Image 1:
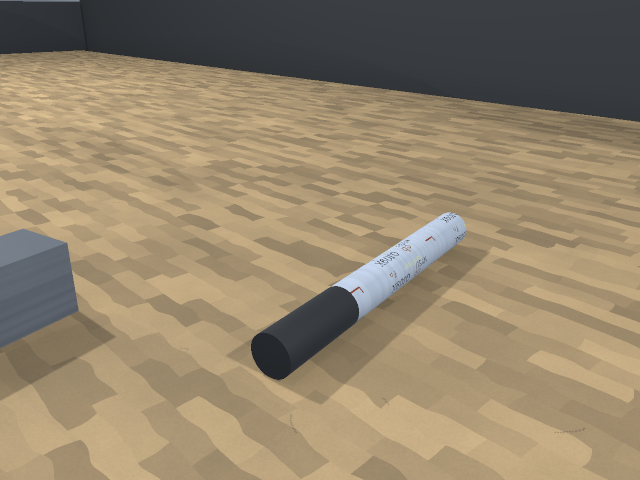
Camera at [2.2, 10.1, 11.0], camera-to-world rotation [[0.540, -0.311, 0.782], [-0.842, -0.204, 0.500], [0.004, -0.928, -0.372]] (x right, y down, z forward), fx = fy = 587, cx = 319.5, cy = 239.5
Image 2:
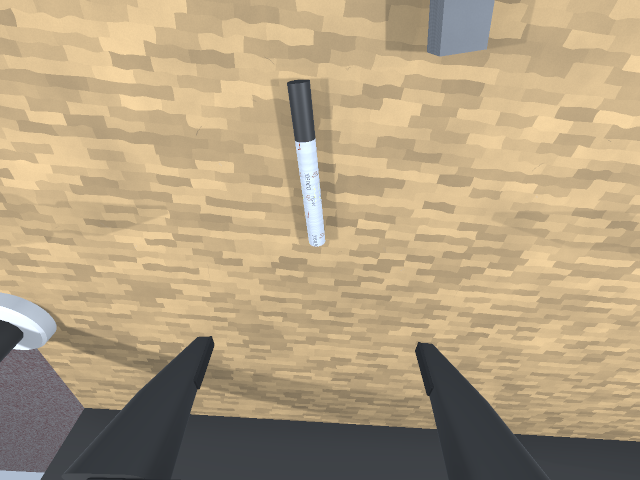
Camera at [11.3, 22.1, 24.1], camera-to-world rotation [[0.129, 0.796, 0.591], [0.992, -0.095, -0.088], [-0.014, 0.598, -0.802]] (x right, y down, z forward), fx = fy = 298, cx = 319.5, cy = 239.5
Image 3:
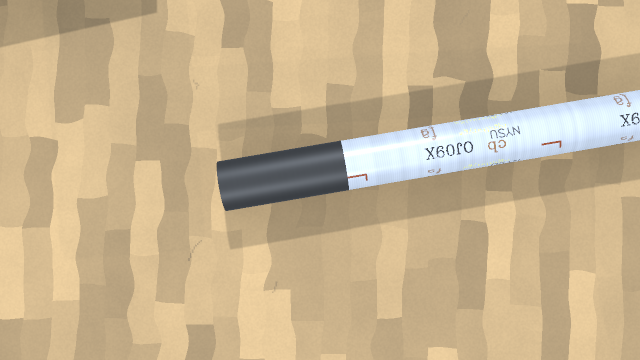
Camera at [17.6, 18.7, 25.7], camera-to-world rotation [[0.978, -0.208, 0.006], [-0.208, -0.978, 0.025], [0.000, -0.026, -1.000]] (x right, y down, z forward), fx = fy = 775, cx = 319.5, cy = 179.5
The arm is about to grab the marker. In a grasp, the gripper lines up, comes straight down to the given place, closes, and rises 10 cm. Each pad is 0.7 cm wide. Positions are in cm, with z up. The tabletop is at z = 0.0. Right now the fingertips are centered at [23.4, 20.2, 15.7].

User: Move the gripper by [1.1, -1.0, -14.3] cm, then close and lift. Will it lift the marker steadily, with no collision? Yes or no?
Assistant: No

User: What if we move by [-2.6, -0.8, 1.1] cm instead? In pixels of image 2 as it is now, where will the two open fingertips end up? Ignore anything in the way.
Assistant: [163, 327] and [407, 334]

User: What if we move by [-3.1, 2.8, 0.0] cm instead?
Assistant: [254, 288] and [492, 295]
